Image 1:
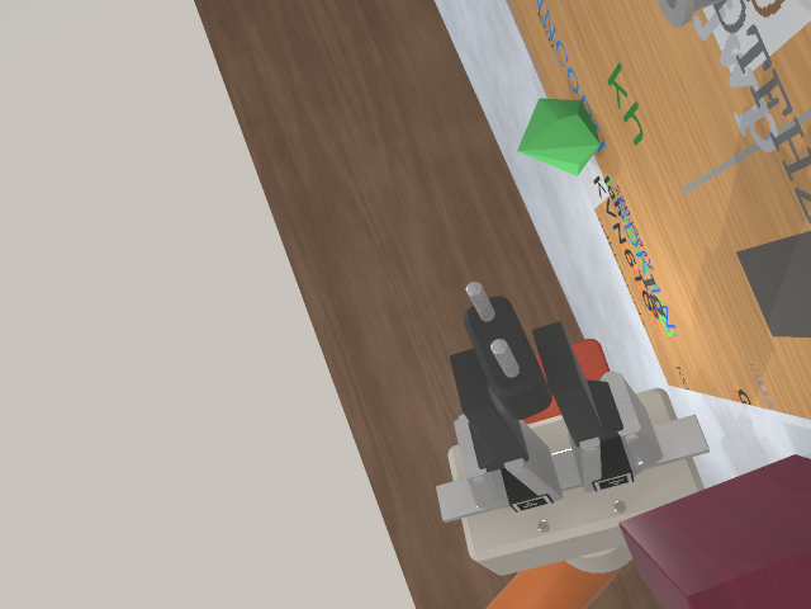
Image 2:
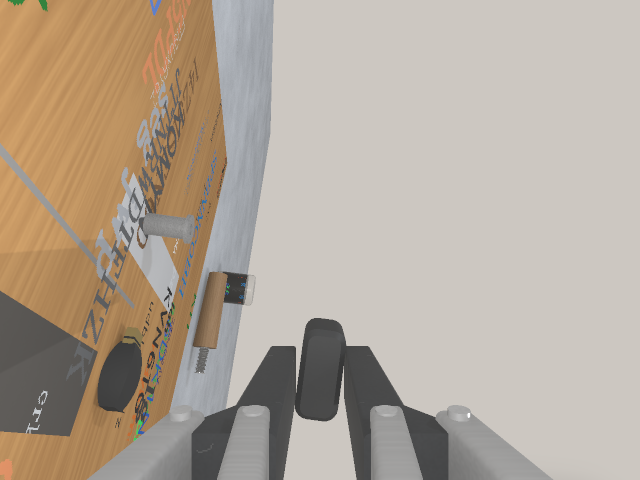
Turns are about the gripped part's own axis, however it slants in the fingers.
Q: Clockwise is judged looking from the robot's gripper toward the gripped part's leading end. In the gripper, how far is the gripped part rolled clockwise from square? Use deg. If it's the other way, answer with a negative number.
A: 7.5
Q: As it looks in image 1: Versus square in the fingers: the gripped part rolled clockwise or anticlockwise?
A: Anticlockwise
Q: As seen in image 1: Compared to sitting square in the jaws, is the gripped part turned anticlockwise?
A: Yes
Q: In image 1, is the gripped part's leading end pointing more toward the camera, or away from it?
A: Toward
